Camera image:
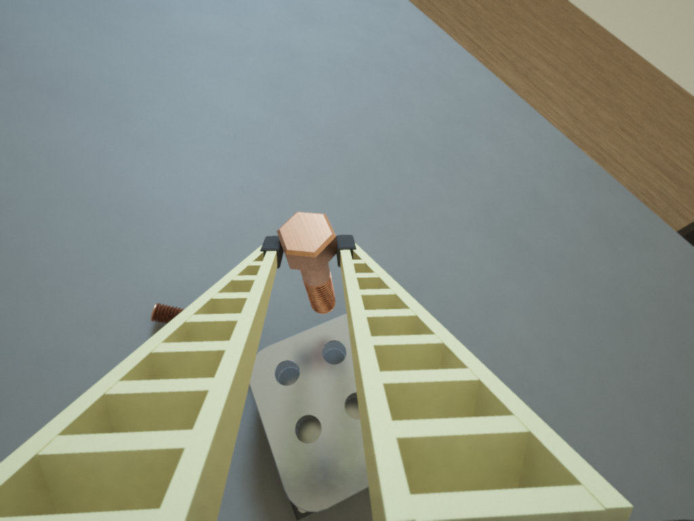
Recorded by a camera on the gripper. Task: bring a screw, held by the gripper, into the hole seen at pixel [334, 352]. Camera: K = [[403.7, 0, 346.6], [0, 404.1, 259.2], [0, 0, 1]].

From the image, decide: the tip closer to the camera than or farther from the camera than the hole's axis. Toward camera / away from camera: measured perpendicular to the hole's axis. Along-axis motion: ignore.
farther
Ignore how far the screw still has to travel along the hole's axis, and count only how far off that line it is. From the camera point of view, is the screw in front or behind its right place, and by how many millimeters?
Behind, 13.4 mm
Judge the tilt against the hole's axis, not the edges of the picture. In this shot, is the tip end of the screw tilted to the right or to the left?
It's tilted to the right.
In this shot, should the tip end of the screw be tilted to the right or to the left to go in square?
It should be tilted to the left.
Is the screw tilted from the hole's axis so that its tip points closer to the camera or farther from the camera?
closer
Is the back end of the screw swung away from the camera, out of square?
Yes
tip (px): (323, 303)
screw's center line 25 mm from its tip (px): (316, 276)
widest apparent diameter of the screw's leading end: 25 px
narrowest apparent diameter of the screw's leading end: 22 px
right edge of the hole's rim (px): (346, 352)
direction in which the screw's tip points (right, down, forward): [0.06, 0.53, 0.85]
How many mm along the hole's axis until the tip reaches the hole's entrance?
Hard to tell from nearly end-on: roughly 20 to 44 mm. A side view would help.
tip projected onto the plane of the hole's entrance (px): (324, 328)
